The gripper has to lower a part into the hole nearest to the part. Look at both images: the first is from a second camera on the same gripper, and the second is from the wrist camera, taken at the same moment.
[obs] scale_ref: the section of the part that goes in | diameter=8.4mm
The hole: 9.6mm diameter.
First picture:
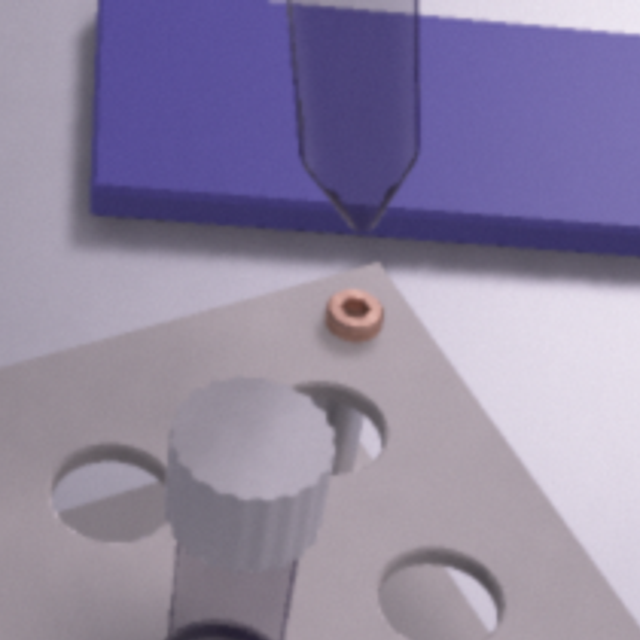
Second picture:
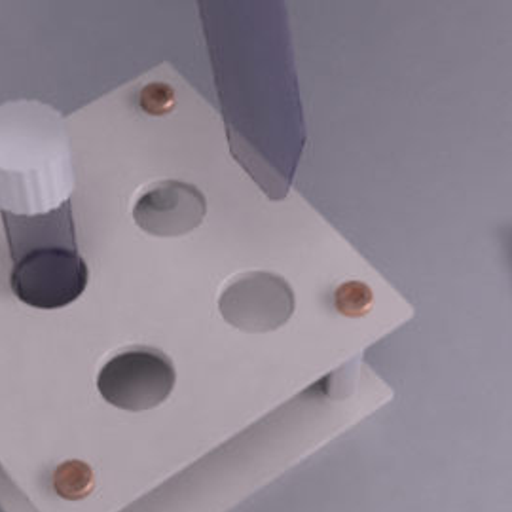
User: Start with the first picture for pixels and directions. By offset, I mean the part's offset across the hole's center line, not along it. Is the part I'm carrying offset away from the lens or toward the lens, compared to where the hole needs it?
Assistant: It's offset away from the lens.
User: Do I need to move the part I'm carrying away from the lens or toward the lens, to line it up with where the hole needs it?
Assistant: I need to move it toward the lens.
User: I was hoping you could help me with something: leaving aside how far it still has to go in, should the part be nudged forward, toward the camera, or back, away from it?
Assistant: forward
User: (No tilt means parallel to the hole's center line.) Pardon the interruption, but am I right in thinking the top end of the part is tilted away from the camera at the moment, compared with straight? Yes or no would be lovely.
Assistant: No
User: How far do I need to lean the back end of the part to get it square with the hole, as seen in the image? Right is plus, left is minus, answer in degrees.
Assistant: 9°
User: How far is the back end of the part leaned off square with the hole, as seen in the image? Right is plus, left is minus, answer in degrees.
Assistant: -9°
